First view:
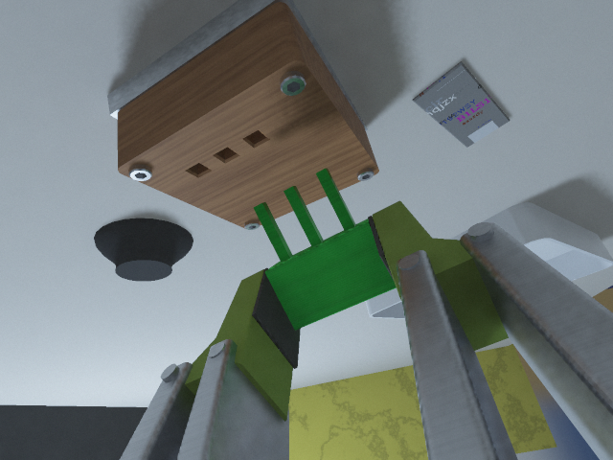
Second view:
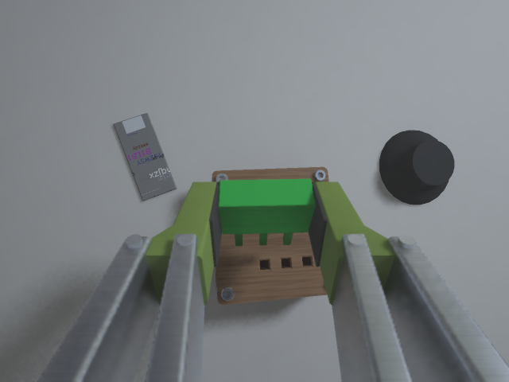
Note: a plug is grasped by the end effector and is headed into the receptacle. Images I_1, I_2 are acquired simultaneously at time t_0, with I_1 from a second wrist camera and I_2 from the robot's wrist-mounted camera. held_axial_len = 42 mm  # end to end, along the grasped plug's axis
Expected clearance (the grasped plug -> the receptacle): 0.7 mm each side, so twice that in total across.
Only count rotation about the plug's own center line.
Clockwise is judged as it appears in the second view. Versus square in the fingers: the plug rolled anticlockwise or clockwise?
anticlockwise
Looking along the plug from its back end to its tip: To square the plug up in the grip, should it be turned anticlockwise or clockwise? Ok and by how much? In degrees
2° clockwise
